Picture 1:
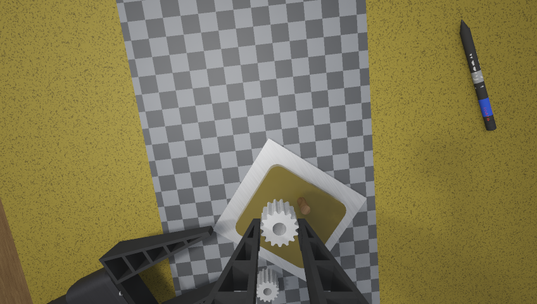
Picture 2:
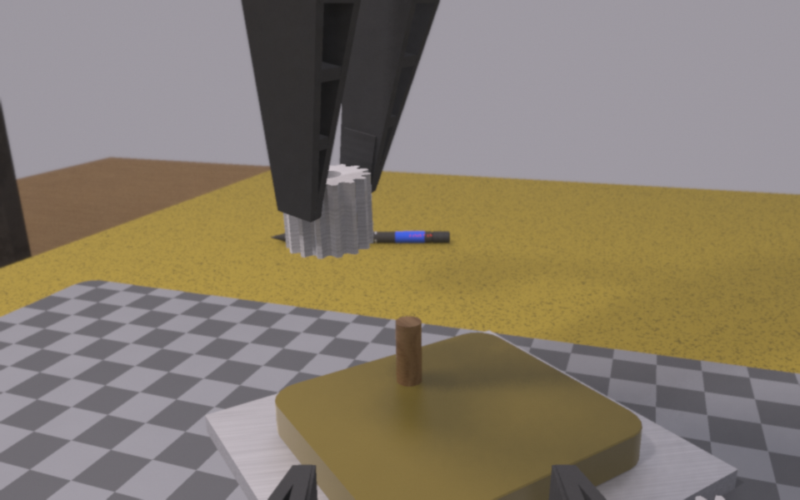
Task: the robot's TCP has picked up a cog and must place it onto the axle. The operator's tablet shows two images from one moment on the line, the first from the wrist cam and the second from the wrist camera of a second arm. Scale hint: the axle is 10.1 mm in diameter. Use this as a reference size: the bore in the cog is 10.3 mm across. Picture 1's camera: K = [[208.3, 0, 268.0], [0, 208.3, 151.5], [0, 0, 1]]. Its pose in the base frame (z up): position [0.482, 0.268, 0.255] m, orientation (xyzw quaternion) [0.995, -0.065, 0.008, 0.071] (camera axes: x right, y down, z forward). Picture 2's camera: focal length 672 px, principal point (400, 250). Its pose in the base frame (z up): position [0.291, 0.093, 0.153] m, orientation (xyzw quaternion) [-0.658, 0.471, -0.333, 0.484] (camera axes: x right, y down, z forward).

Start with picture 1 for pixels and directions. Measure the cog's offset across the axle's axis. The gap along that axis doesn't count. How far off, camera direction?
22.4 mm too close to the camera.
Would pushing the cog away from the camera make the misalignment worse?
No
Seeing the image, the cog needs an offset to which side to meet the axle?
The right
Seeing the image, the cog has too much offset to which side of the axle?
The left
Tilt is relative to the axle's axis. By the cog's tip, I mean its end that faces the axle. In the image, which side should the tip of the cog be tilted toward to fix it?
Left
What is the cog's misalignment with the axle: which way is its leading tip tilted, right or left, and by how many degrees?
Right, 3 degrees
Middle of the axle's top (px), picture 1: (305, 210)
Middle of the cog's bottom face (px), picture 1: (278, 215)
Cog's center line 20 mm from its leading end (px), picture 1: (279, 226)
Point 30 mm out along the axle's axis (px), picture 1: (312, 223)
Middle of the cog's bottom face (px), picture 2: (330, 243)
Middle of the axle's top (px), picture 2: (408, 321)
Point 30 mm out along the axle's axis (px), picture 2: (407, 247)
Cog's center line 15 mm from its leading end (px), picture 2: (327, 199)
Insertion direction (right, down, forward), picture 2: [0.02, 0.95, 0.31]
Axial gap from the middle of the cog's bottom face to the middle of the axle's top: 39.0 mm
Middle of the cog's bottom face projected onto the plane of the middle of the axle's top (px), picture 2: (335, 348)
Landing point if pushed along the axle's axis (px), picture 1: (275, 198)
